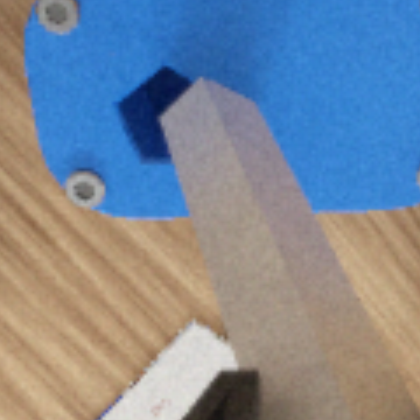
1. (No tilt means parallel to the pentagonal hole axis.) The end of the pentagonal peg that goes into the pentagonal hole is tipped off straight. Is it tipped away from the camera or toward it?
away
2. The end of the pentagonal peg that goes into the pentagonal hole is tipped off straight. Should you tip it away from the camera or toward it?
toward
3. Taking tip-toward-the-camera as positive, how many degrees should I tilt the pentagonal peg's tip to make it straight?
3 degrees
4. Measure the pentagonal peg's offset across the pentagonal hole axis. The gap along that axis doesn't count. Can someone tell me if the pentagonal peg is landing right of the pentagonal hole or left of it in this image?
It's landing right of it.
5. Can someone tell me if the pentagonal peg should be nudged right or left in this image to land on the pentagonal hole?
It should be nudged left.
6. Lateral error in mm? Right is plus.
5.2 mm
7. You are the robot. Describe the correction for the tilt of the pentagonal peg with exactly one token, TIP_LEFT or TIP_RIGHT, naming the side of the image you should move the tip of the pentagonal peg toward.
TIP_RIGHT
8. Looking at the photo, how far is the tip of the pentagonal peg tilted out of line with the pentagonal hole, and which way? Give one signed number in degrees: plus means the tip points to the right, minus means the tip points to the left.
-10°
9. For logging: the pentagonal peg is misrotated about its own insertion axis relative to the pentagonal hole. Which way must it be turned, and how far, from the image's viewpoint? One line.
clockwise 5 degrees
